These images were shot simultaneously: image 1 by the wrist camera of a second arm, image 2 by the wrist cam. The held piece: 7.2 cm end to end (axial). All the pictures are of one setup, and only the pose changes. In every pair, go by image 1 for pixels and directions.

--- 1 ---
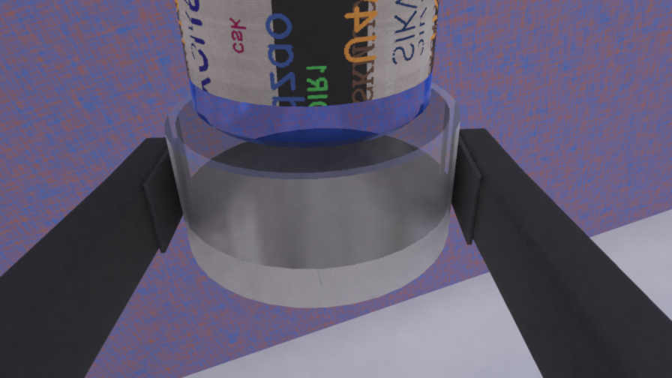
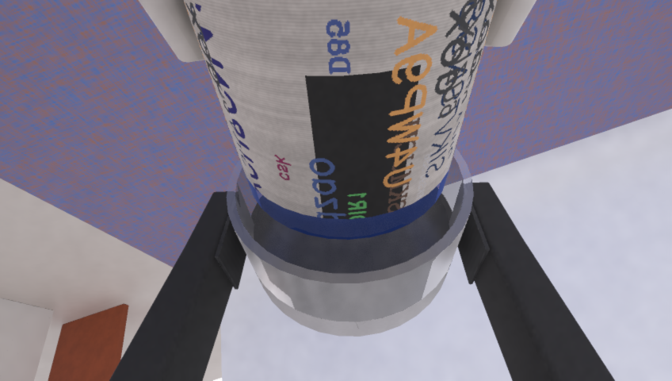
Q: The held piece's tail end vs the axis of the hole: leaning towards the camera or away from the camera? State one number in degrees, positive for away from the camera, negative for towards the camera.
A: 0

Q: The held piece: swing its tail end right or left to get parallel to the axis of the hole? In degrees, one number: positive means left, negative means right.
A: +1

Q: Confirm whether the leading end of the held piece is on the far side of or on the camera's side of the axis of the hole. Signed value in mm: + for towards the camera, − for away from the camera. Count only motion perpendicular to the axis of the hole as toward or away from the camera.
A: -3
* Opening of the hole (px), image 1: (313, 107)
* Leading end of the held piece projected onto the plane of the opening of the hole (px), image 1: (312, 102)
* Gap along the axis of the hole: 1 mm

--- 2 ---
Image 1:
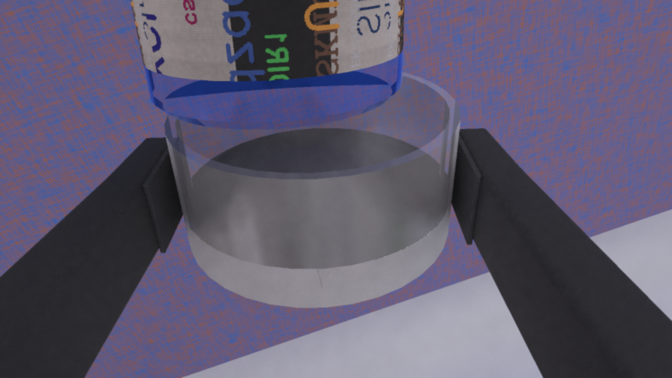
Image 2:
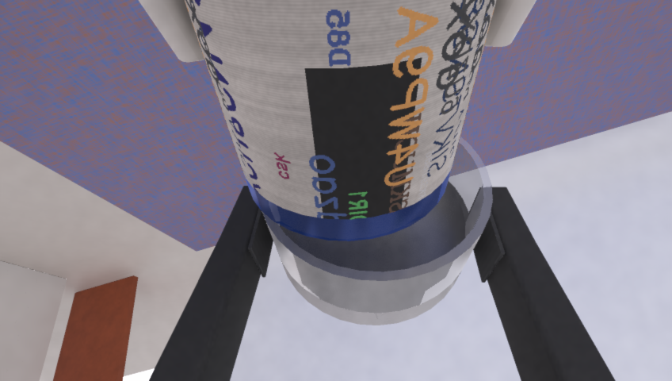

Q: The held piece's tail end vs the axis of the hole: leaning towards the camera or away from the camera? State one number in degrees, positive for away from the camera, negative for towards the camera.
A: +5

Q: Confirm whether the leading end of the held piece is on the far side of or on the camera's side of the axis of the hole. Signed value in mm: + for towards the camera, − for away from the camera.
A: +1
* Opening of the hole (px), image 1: (313, 107)
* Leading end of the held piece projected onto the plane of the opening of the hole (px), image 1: (281, 110)
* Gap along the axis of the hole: 4 mm
